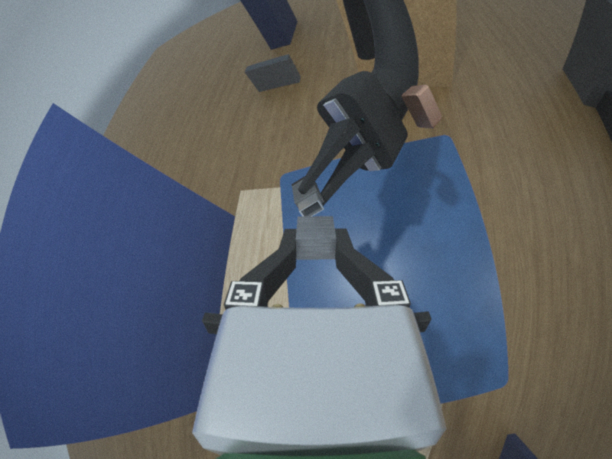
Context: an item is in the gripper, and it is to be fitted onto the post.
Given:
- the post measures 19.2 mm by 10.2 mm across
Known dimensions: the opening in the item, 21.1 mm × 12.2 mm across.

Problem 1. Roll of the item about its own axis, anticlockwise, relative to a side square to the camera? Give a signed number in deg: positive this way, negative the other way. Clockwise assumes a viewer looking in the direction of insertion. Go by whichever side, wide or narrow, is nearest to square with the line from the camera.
-2
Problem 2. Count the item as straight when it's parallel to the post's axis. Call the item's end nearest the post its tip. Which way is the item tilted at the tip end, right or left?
Right
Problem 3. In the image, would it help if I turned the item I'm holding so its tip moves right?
No
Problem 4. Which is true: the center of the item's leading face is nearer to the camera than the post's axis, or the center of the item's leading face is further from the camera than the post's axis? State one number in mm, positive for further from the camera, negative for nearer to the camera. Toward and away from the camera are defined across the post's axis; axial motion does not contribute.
-2.2
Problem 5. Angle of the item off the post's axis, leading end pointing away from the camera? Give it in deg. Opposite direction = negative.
-2
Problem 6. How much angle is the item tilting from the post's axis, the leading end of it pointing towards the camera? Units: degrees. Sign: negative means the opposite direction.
+2
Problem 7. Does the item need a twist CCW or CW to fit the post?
It needs a 30° twist CCW.
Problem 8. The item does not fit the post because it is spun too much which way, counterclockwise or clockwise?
clockwise
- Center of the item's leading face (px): [315, 225]
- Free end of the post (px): [311, 210]
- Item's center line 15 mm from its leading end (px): [315, 237]
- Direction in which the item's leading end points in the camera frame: [0.01, -0.55, 0.83]
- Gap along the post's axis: 31.7 mm
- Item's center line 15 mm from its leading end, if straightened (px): [318, 236]
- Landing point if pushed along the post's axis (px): [310, 208]
